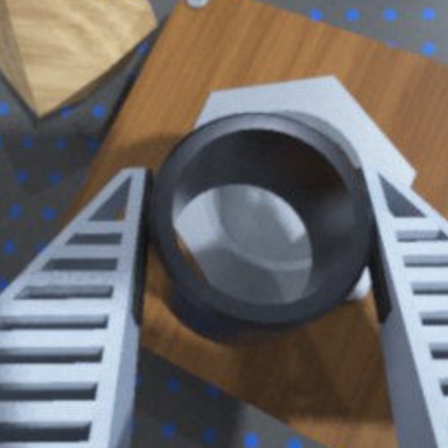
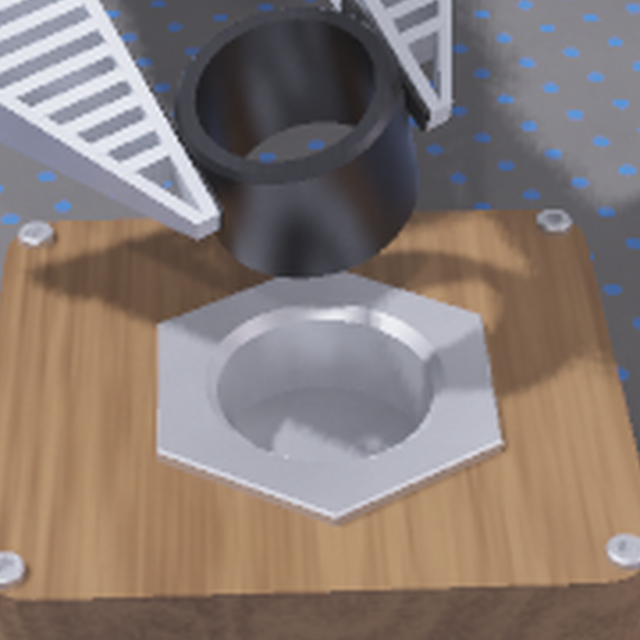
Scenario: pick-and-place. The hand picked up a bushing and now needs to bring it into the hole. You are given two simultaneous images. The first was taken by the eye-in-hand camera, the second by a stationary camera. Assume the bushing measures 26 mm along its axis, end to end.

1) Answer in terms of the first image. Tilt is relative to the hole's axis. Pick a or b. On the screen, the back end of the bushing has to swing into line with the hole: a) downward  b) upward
a

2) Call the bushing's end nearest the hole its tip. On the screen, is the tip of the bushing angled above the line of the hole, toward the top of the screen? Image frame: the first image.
No

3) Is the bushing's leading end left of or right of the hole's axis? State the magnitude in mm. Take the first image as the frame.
7 mm left

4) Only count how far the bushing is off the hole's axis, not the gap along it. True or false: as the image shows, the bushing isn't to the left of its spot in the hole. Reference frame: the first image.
False

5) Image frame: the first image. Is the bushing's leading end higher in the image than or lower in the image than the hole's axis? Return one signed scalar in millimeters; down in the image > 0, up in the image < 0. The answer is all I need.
18

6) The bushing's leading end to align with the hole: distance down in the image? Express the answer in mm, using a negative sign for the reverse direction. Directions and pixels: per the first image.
-18

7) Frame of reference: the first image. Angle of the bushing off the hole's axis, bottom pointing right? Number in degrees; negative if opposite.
-16.3

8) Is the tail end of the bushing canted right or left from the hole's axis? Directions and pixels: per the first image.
right

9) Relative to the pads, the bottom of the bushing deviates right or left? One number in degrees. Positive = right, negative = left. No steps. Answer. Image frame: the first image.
-6.8

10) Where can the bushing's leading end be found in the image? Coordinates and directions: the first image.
[240, 251]

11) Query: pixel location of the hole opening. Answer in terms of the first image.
[282, 187]

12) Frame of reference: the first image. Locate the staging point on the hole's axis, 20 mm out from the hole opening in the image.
[276, 168]

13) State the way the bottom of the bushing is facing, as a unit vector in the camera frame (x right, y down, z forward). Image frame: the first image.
[-0.12, 0.41, 0.90]

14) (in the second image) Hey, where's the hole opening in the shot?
[325, 379]

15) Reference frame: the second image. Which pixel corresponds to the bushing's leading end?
[312, 190]

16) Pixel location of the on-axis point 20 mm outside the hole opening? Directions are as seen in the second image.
[326, 285]

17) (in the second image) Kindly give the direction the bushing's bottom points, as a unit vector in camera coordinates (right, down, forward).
[0.17, 0.51, 0.84]

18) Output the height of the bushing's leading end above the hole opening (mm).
25

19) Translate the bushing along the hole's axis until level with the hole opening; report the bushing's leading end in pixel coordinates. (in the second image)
[312, 307]

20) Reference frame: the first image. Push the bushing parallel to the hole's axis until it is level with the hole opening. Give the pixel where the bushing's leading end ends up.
[255, 260]

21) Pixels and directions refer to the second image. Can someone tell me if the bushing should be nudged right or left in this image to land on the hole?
It should be nudged right.

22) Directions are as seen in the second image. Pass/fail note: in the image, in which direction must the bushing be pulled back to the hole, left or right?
Right
